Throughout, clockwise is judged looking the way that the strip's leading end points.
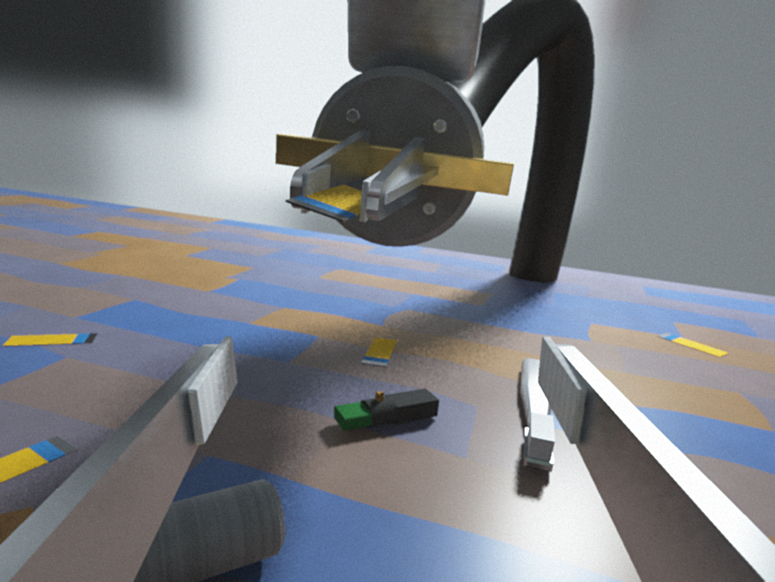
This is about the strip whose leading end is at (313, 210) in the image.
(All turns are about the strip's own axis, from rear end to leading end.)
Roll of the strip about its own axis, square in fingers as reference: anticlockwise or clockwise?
Anticlockwise
